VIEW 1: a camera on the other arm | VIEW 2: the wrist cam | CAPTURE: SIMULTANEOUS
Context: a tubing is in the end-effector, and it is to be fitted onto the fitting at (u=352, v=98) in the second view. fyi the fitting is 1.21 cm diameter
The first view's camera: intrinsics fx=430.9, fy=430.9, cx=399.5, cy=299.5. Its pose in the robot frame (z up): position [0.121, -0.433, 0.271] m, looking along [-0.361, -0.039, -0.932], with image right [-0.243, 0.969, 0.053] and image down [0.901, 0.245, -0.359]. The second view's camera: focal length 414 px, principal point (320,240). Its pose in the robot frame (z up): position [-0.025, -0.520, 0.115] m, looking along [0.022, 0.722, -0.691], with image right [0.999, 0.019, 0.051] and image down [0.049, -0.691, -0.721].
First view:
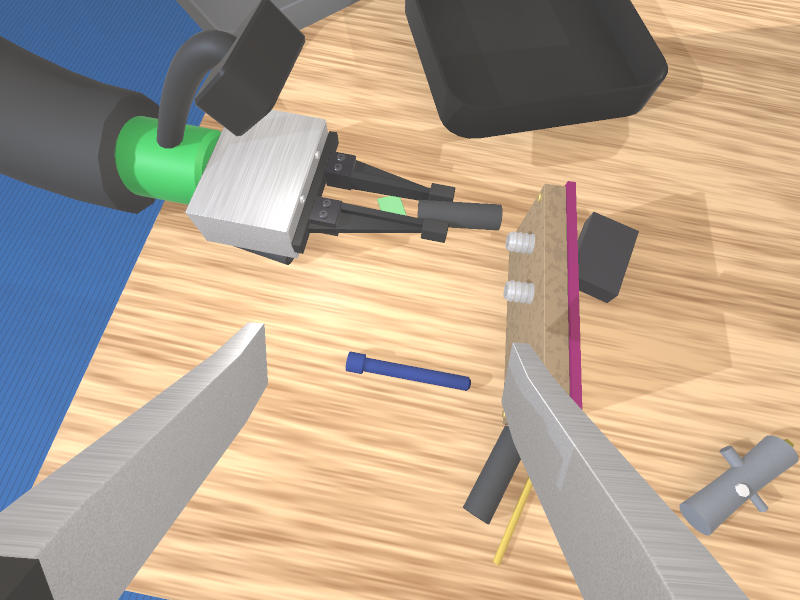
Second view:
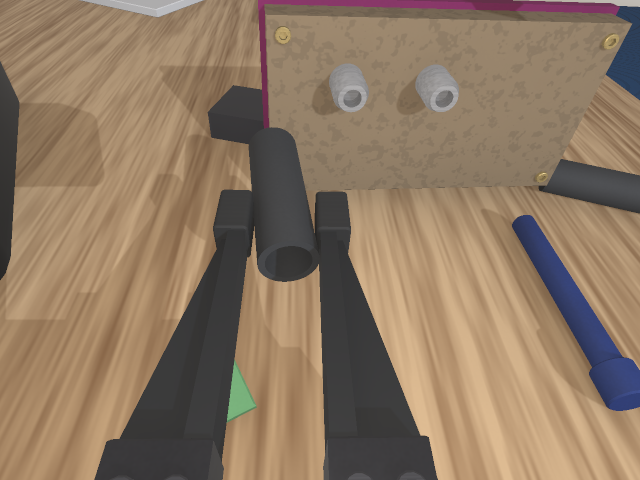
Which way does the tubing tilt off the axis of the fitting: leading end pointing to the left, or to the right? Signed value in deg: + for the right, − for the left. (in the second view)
-3

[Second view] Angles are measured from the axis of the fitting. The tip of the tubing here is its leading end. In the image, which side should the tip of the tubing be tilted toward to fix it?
Right

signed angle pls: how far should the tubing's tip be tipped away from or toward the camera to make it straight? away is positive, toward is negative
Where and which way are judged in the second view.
+3°

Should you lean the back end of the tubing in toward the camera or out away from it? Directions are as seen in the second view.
toward

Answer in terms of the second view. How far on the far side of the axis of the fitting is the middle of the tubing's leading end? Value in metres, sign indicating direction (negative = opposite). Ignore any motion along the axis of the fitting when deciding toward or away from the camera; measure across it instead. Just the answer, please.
0.012

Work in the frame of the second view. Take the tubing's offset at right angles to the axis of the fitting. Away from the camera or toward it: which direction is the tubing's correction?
Toward the camera.
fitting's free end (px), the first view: (507,240)
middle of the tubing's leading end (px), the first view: (499,217)
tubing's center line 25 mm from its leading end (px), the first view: (460,215)
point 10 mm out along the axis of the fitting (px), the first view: (490,238)
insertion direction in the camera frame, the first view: [0.99, 0.13, 0.00]
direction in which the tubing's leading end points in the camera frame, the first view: [1.00, 0.06, -0.02]
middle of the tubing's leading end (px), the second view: (272,147)
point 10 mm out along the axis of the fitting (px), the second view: (357,113)
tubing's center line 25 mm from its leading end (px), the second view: (279,194)
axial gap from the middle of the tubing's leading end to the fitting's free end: 0.001 m
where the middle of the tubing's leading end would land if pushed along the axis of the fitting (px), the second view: (272,145)
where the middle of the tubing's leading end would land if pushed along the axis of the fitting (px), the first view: (501,217)

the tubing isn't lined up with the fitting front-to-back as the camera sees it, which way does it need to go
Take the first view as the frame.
forward, toward the camera

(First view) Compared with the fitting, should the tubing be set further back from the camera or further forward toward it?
Further forward
